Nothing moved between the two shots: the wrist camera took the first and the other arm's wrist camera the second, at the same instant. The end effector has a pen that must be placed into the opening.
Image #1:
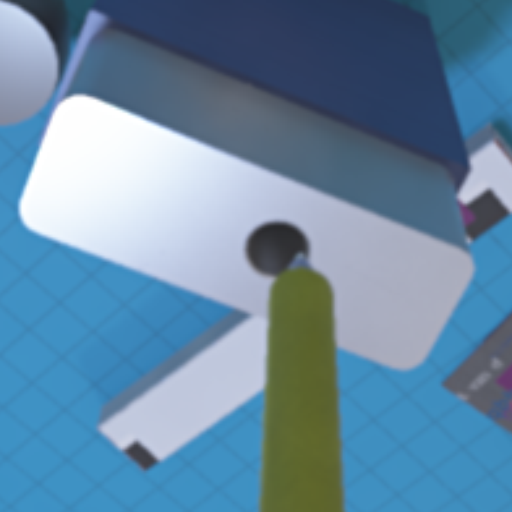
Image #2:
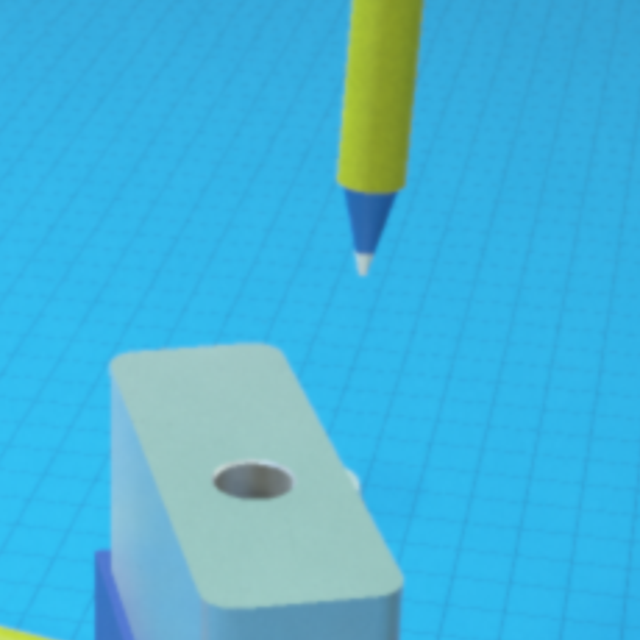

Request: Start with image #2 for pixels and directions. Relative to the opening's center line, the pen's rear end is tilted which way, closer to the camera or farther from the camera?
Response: farther
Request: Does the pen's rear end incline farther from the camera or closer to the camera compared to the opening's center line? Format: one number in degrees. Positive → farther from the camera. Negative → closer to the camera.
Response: +2
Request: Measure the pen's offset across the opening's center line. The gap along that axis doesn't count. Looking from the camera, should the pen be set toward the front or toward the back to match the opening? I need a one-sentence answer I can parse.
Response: It should be set toward the front.
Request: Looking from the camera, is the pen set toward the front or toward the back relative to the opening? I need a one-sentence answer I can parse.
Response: It is set toward the back.
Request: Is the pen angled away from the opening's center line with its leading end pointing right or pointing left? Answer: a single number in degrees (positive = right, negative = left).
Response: -2
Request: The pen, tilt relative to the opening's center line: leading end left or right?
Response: left
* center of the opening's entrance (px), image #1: [277, 250]
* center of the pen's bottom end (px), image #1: [301, 256]
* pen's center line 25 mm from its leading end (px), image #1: [301, 344]
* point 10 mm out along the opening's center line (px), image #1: [276, 280]
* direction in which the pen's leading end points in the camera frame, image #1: [0.00, -0.40, 0.92]
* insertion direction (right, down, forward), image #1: [0.00, -0.44, 0.90]
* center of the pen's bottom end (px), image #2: [362, 274]
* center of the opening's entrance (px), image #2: [253, 479]
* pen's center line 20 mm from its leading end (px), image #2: [377, 121]
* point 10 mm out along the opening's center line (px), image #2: [255, 409]
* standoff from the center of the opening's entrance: 27 mm
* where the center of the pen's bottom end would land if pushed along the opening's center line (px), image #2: [353, 464]
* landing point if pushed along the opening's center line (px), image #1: [301, 175]
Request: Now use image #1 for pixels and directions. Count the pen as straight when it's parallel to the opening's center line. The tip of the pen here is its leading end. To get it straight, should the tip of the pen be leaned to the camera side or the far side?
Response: Lean it 3° to the camera side.
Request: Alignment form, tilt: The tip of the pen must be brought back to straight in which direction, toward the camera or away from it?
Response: The tip must be brought back 3° toward the camera.
